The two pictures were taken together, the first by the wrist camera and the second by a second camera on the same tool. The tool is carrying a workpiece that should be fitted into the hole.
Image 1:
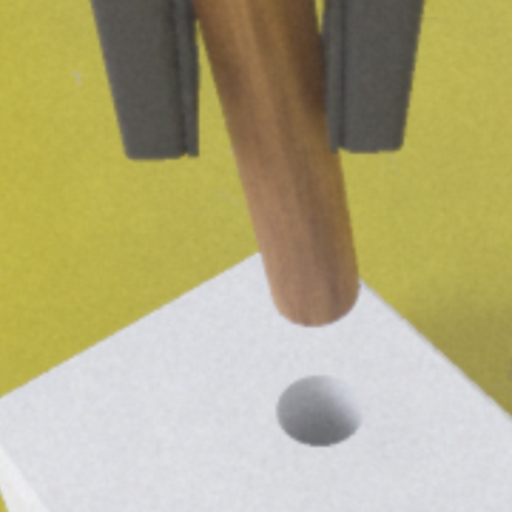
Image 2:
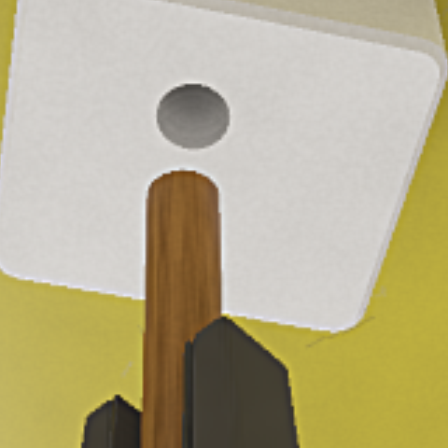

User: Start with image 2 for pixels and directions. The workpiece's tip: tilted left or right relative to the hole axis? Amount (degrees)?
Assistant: Left, 3 deg

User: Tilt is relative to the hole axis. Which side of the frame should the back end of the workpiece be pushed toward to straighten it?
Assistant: Left

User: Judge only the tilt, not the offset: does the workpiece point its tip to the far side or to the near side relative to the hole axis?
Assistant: Near side

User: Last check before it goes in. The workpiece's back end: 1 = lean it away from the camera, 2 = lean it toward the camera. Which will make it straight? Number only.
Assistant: 2
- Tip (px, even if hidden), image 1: (316, 294)
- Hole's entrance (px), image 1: (320, 410)
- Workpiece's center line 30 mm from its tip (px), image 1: (272, 83)
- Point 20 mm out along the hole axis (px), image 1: (317, 281)
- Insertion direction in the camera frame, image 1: [0.08, 0.71, 0.70]
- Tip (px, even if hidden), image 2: (183, 190)
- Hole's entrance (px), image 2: (193, 117)
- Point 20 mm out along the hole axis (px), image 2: (187, 207)
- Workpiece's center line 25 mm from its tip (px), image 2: (183, 360)
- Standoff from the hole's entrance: 17.3 mm
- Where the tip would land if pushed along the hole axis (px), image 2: (188, 113)
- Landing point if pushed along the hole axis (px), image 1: (319, 403)
